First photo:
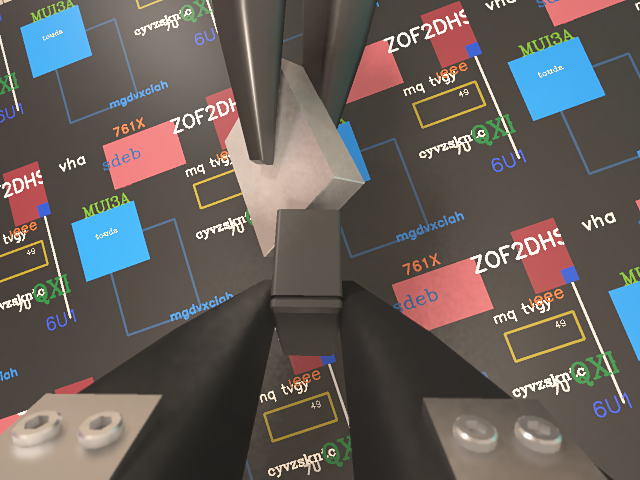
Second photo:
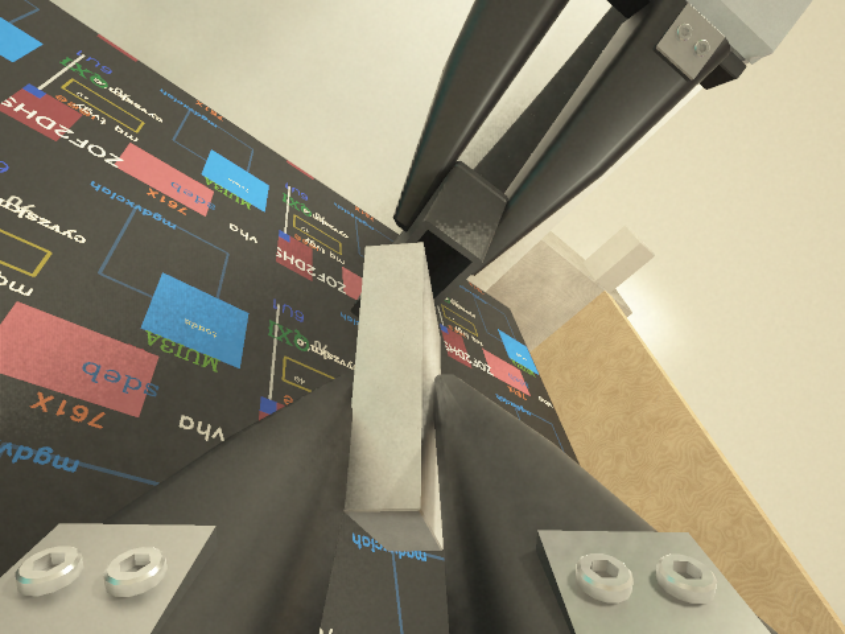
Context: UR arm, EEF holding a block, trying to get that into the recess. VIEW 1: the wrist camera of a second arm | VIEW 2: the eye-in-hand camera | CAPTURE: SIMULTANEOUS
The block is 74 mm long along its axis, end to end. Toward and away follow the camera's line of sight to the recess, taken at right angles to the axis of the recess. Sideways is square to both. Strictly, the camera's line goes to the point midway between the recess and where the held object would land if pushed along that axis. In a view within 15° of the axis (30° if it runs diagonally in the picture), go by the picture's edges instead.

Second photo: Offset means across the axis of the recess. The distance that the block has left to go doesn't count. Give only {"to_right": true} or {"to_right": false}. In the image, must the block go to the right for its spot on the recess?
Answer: {"to_right": false}

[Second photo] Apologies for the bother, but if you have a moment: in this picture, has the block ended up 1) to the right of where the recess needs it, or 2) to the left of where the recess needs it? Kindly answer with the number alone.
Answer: 1

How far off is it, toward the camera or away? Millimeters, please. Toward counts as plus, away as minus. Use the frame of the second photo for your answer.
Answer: +6.6 mm

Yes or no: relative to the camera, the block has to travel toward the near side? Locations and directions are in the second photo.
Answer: No

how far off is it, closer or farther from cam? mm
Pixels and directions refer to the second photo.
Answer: closer, 6.6 mm

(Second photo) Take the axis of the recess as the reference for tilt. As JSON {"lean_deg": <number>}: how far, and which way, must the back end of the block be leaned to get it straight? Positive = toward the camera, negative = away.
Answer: {"lean_deg": 3}

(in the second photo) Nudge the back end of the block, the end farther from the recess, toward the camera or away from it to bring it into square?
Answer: Toward the camera

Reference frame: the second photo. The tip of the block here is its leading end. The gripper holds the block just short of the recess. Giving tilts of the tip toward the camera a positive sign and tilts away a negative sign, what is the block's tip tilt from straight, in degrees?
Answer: +3°

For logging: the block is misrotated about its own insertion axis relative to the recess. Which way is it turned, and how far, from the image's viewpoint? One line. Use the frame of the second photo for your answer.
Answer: counterclockwise 36 degrees

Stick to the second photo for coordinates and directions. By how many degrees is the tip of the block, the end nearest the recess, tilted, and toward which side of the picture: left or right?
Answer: 21° to the left

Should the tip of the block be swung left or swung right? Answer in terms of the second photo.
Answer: It should be swung right.

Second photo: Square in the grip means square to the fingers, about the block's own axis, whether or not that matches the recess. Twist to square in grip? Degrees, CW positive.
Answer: +8°
